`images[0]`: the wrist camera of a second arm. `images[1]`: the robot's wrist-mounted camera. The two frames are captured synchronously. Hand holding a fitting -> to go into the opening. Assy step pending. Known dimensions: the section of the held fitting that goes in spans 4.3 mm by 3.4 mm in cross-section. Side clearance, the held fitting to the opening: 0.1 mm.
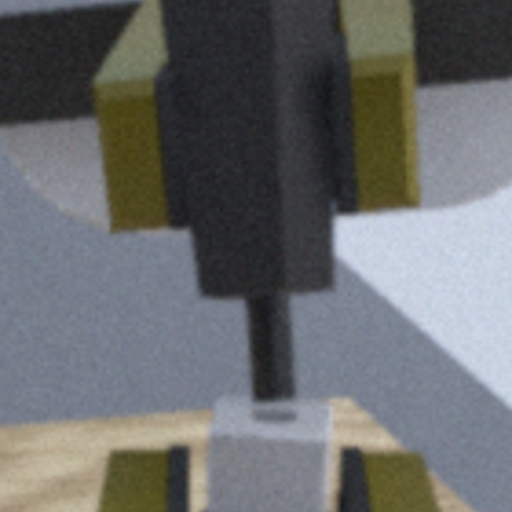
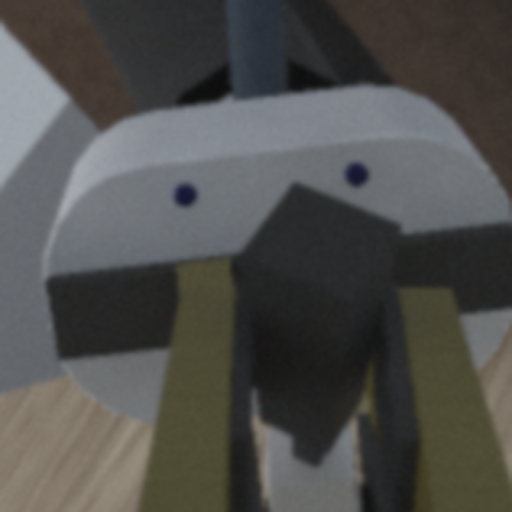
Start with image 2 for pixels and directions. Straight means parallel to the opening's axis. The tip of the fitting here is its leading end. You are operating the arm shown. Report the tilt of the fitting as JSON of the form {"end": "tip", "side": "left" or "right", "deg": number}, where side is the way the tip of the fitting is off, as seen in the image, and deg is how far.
{"end": "tip", "side": "left", "deg": 6}
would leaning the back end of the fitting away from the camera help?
yes
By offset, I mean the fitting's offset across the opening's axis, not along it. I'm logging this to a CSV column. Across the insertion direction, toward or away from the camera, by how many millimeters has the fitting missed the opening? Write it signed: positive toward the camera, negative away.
1.9
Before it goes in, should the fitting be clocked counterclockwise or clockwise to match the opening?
counterclockwise
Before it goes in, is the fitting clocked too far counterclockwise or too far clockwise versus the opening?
clockwise
